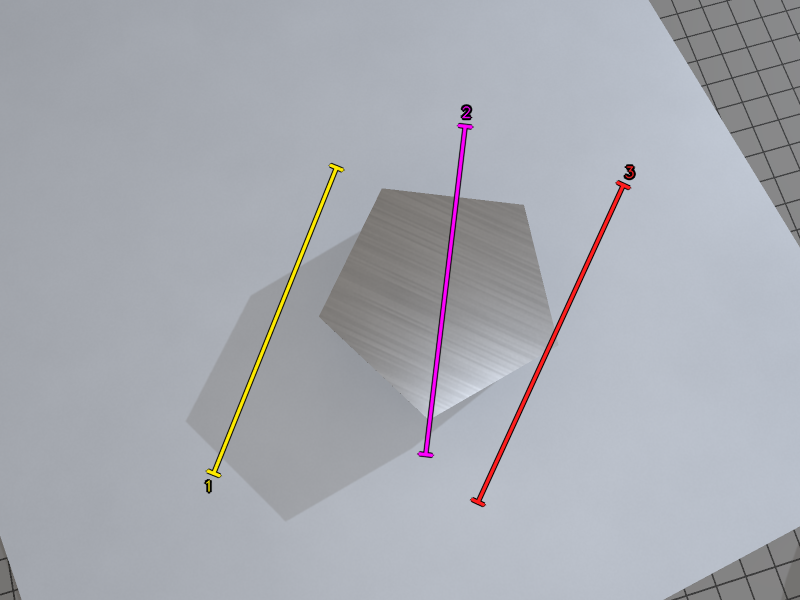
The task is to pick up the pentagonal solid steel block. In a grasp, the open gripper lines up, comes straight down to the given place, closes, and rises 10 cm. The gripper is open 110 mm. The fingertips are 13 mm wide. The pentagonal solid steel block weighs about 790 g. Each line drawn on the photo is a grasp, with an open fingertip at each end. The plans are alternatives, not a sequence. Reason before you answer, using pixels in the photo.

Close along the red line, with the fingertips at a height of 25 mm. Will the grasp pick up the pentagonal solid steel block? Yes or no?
Open fingertips: [477, 502] and [623, 185]
Way in: clear.
The fingers overlap it by 4 mm from their tips.
They meet a corner or a slope.
That's too steep for friction to hold.
Answer: No

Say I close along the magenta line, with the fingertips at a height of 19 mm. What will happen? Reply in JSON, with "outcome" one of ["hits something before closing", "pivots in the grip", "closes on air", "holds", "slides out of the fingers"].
Open fingertips: [425, 454] and [465, 126]
Way in: clear.
The fingers overlap it by 10 mm from their tips.
Width at the pads: 69 mm
Once gripped, the pads press on it head-on.
Weight: about 790 g
Center of mass: [438, 300], 3 mm horizontally from the middle of where it's gripped
The pads can hold that.
Answer: {"outcome": "holds"}
